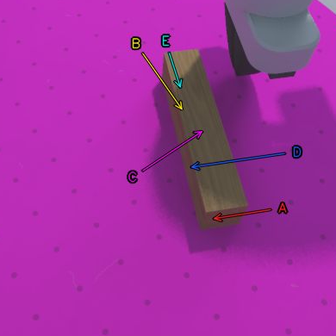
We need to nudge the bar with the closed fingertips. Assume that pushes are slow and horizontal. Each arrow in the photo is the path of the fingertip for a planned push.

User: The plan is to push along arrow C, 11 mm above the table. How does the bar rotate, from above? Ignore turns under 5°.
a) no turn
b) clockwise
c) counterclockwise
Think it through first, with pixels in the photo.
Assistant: The push goes from (142, 170) to (201, 131).
In the photo, it goes mostly right.
The center of mass is at (199, 133).
The push's line passes through the center of mass.
Pushing right, through the center of mass, slides it with almost no turn.
Answer: a
